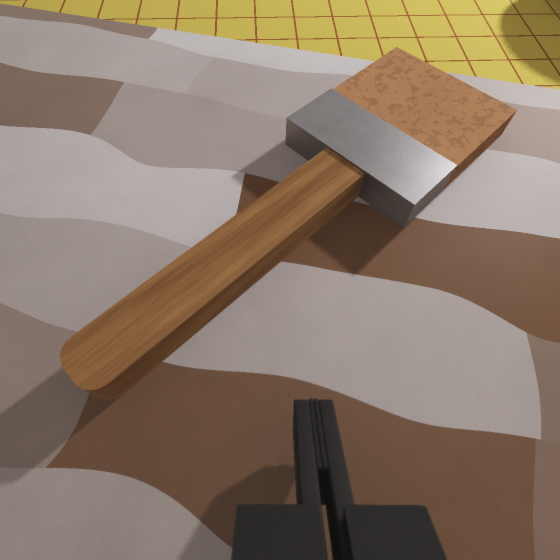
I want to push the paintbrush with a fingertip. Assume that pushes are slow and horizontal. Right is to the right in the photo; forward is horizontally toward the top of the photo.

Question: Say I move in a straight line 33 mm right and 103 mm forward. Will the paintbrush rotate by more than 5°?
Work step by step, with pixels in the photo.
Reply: The push goes from [312, 414] to [387, 138].
In the photo, it goes mostly up.
The center of mass is at [348, 167]. Projected to the push's height, it's at [349, 163].
The push's line passes right of the center of mass.
Pushing up, right of the center of mass, turns it counterclockwise.
Answer: Yes.
